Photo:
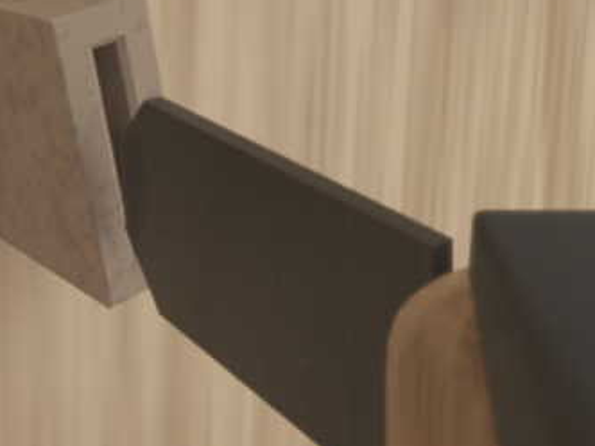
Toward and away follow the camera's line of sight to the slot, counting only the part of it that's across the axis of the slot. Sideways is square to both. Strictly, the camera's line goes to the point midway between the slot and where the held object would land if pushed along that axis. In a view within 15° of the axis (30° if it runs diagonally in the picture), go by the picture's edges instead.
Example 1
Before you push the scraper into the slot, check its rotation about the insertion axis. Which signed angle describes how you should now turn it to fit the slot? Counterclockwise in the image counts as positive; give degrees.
+5°
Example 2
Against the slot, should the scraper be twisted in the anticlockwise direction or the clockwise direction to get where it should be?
anticlockwise
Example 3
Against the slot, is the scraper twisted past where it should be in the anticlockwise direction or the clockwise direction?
clockwise
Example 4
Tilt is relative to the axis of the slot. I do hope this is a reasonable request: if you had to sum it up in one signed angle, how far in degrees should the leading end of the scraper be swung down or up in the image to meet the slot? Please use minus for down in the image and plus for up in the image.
-5°
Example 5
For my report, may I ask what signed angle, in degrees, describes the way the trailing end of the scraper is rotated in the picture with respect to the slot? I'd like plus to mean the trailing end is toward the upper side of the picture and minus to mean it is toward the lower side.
-5°
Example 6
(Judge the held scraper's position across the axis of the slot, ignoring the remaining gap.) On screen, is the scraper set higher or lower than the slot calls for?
lower
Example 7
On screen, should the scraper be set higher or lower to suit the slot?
higher
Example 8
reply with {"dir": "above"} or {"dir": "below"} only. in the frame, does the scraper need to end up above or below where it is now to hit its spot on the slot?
{"dir": "above"}
